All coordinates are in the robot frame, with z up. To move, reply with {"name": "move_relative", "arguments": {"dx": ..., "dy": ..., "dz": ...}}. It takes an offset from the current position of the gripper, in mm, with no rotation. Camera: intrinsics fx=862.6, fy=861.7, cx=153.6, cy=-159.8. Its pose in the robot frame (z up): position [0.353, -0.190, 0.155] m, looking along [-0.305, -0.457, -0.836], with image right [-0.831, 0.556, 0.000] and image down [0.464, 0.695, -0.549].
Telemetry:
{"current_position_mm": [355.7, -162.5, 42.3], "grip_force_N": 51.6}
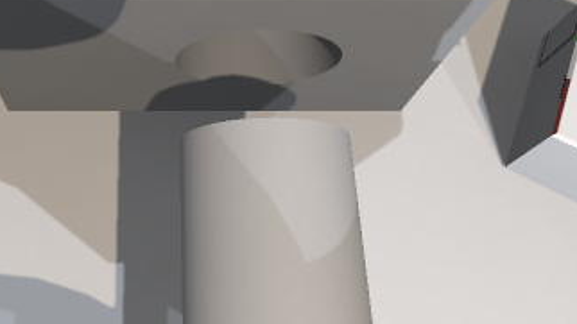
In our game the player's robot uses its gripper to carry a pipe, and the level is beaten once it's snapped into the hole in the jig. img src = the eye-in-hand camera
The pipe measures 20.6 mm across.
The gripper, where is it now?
[355.7, -162.5, 42.3]

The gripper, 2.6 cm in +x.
{"name": "move_relative", "arguments": {"dx": 26.0, "dy": 0.0, "dz": 0.0}}
